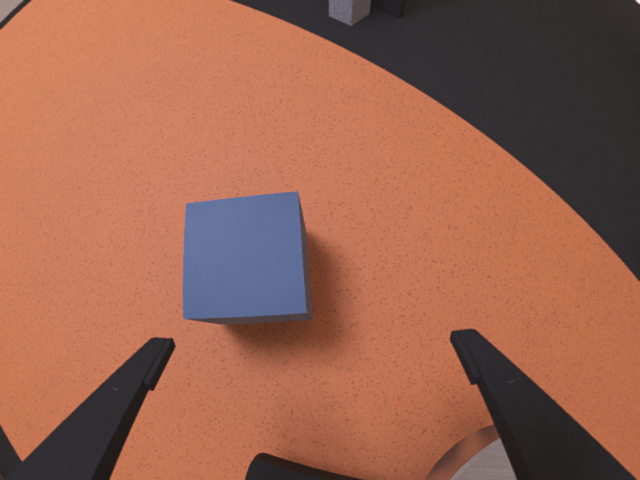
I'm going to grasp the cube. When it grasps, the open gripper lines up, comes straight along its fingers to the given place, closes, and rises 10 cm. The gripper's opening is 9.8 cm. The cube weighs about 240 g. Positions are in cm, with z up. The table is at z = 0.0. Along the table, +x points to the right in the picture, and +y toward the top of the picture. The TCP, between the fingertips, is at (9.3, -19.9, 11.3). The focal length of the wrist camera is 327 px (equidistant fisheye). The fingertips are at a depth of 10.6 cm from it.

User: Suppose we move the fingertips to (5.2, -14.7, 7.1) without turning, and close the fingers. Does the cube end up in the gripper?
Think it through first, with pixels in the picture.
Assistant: Open fingertips: (150, 238) and (331, 230)
Their height above the table: 7.1 cm
Way in: clear.
Between the pads: nothing. They close 0.7 cm short of it.
Answer: No
